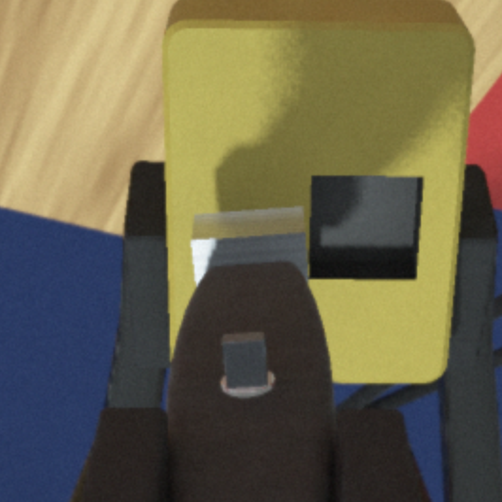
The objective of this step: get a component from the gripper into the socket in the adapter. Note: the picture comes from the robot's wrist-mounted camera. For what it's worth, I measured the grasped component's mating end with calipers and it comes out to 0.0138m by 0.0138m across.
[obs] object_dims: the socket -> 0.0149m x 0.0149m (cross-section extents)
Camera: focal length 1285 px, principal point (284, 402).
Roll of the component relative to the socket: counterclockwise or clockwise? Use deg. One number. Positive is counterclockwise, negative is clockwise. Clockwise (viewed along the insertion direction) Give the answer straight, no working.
+5
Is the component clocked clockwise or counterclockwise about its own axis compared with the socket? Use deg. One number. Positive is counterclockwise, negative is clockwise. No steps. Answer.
+5
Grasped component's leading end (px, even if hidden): (253, 258)
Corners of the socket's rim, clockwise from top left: (311, 175), (424, 176), (416, 280), (308, 279)
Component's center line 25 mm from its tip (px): (252, 345)
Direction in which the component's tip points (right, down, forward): [-0.02, -0.49, 0.87]
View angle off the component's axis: 23 deg
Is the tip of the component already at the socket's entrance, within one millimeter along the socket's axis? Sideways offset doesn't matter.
No
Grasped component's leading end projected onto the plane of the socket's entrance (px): (253, 237)
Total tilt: 0 deg
